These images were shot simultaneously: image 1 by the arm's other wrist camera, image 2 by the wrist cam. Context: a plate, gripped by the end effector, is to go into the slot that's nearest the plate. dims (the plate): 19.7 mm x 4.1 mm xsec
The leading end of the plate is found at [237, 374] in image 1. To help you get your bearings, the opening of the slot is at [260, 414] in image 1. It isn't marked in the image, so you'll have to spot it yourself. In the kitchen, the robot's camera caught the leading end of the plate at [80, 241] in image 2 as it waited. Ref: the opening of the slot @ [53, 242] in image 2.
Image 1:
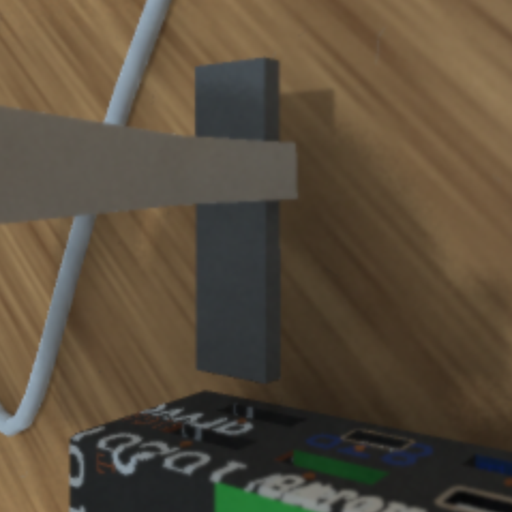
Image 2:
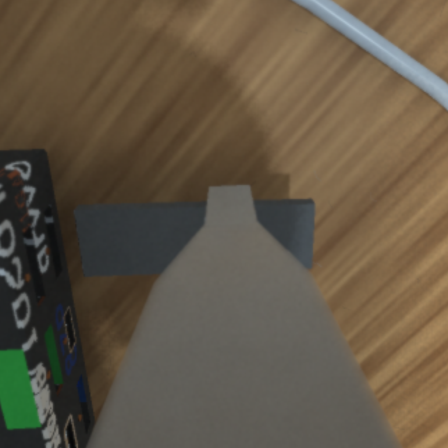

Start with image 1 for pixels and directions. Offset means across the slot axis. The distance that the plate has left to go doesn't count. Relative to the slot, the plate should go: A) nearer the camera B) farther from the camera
B

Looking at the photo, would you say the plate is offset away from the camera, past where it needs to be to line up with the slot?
No
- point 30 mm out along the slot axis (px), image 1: [258, 269]
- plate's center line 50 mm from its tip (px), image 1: [236, 128]
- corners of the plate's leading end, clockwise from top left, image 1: [196, 370], [211, 366], [280, 379], [266, 384]
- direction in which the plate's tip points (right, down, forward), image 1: [0.01, 1.00, -0.01]
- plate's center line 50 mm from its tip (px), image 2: [264, 235]
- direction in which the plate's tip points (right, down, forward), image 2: [-1.00, 0.03, -0.06]
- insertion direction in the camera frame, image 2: [-1.00, 0.04, -0.05]
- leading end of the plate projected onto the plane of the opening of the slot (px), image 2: [46, 242]
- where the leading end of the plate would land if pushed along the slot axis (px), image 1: [238, 419]
